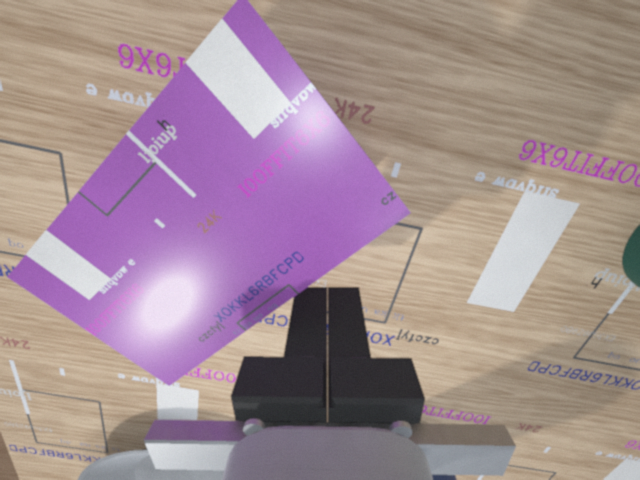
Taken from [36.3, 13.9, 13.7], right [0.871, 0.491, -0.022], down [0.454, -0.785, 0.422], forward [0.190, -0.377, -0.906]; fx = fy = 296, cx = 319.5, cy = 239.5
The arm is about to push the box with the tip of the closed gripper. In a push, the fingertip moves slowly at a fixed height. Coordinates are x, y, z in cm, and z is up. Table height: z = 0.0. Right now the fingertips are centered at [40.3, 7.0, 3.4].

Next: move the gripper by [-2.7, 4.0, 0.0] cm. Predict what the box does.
It slides, and turns counterclockwise by about 30° (seen from above).

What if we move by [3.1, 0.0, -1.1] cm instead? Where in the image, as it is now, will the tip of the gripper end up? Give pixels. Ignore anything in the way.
[383, 319]

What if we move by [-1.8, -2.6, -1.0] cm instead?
[268, 316]
